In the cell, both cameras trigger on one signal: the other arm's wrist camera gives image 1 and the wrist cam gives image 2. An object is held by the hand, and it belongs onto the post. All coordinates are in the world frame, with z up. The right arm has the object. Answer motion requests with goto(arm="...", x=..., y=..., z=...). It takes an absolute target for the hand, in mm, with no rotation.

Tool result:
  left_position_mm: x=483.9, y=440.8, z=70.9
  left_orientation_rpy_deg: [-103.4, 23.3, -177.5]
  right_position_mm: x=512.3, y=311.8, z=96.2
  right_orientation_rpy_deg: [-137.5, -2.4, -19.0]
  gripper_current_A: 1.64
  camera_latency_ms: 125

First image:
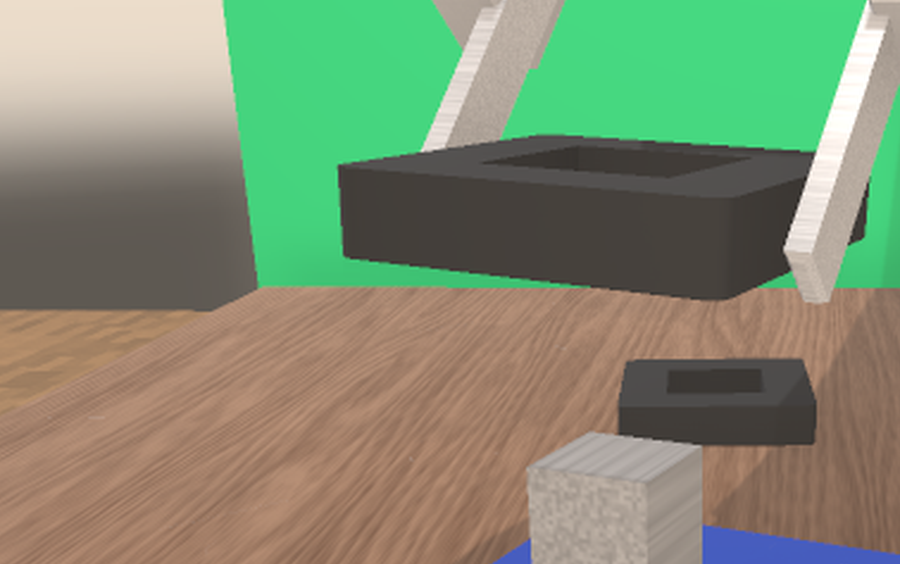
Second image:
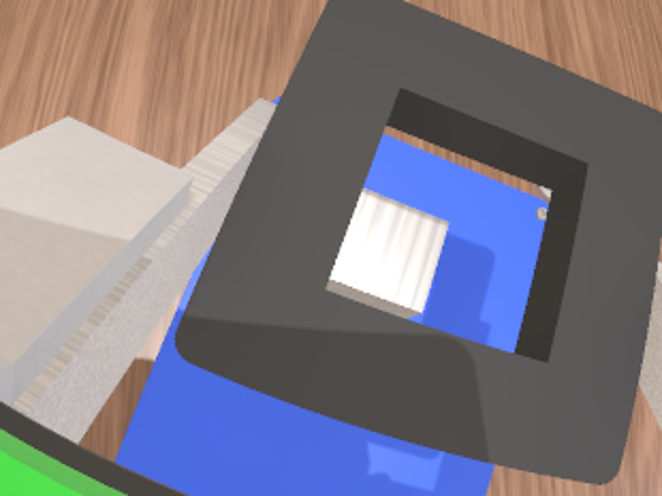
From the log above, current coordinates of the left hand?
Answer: x=483.9, y=440.8, z=70.9
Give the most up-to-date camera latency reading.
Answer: 125 ms
